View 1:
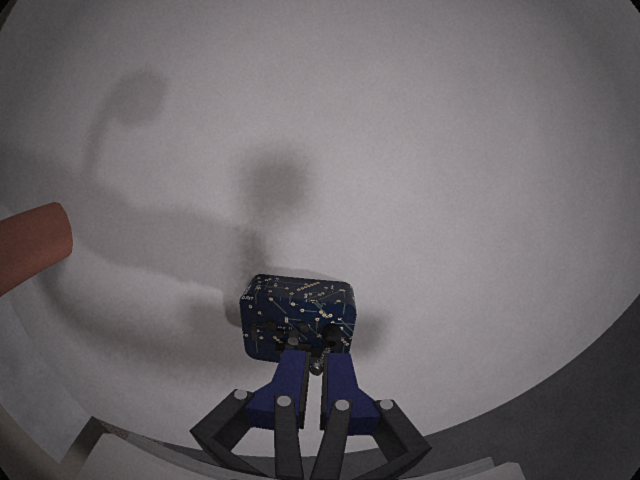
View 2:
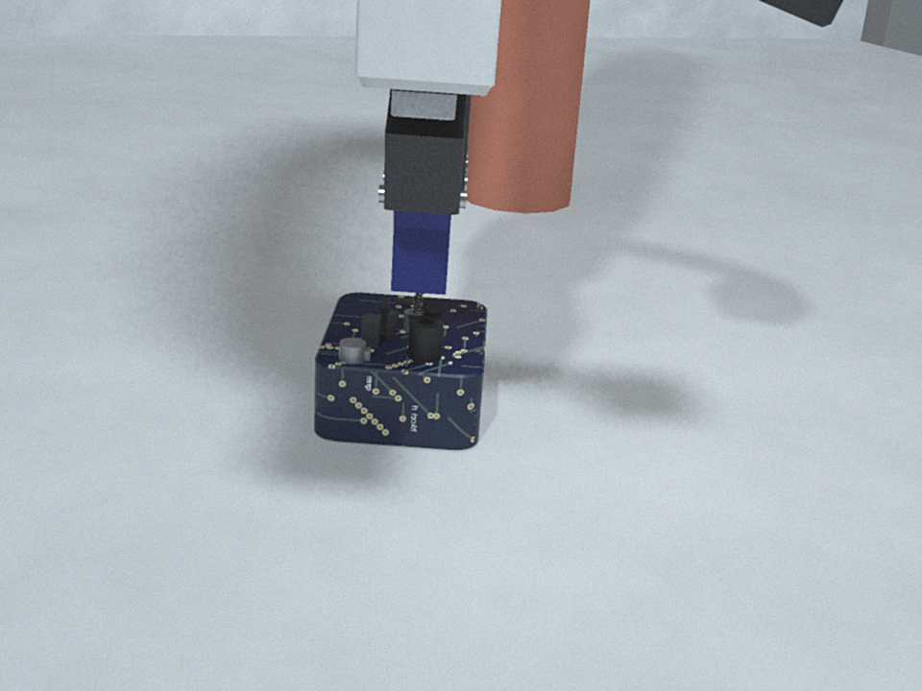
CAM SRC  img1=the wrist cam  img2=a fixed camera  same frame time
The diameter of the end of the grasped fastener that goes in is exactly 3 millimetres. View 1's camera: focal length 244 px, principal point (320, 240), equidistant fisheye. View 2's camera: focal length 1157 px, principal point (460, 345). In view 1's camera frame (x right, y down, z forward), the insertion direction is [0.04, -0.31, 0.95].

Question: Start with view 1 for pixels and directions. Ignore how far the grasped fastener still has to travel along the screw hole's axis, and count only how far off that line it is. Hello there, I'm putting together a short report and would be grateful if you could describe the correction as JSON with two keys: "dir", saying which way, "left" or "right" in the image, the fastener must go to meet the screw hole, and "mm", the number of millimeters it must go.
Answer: {"dir": "right", "mm": 1.8}
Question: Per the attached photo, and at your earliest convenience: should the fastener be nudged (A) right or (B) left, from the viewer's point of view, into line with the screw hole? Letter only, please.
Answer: A
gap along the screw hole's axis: 1.5 mm
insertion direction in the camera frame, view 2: [-0.06, 0.92, 0.39]
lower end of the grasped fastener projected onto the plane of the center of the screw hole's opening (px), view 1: (327, 347)
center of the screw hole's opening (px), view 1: (331, 343)
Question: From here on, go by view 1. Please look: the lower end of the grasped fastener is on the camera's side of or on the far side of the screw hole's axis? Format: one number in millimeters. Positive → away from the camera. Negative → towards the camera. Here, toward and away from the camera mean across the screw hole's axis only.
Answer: 2.8
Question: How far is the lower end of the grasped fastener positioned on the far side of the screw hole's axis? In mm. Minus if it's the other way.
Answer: 2.8
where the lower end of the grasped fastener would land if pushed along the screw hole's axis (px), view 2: (416, 319)
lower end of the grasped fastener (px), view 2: (416, 314)
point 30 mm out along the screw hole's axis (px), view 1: (331, 393)
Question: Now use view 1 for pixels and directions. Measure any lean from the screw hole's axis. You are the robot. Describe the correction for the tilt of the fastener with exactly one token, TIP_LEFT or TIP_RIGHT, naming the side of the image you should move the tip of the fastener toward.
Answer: TIP_LEFT
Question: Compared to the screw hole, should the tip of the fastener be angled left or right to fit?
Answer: Left.
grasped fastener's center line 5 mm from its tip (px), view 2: (418, 296)
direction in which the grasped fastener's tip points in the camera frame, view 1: [0.36, -0.21, 0.91]
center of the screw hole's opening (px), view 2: (426, 322)
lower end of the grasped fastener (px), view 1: (327, 350)
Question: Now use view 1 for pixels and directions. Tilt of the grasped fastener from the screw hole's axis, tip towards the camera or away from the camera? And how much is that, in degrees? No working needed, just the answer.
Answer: 5° away
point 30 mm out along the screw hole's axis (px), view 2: (431, 218)
